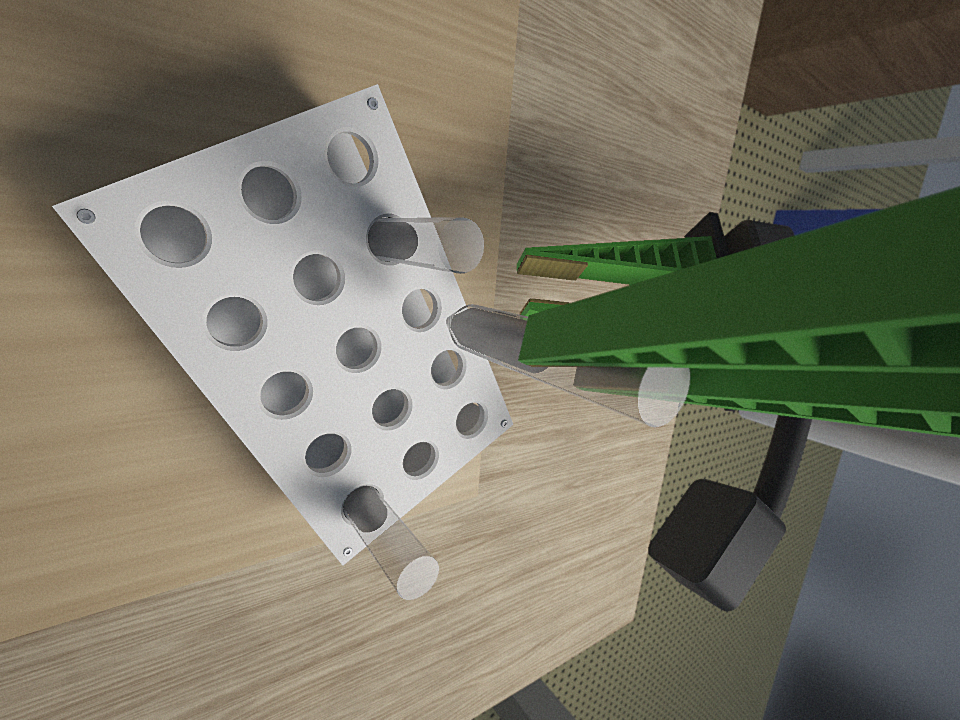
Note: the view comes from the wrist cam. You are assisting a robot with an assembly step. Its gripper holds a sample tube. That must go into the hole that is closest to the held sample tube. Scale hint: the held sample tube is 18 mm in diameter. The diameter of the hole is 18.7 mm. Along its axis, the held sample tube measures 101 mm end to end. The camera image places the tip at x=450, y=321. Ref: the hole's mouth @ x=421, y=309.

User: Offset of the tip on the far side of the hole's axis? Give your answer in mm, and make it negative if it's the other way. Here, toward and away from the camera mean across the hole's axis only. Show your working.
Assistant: Tip at x=450, y=321, hole at x=421, y=309
Gap along the axis ≈ 28.4 mm
Pushed straight in, it lands at x=418, y=310
Its miss has a component of 3.2 px to the near side
Scale that way ≈ 1.91 px/mm
Offset = 3.2 / 1.91 = 1.7 mm
Answer: -1.7
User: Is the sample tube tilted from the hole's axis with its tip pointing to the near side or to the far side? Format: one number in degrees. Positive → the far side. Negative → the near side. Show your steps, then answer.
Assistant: If it were straight, the sample tube would be seen about 34° from end-on
It's seen about 30° from end-on
Its tail end leans 34 - 30 = 4° to the near side, so its tip points to the far side
Answer: 4
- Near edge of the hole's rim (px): x=404, y=303
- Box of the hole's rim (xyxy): [403, 289, 439, 329]
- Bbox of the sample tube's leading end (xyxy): [445, 315, 455, 326]
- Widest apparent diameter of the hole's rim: 41 px
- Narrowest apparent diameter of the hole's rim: 35 px
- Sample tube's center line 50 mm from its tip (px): x=525, y=345
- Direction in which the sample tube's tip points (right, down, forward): [-0.52, -0.21, 0.83]
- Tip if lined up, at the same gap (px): x=454, y=320
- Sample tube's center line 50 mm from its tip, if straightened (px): x=532, y=348
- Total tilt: 4 deg
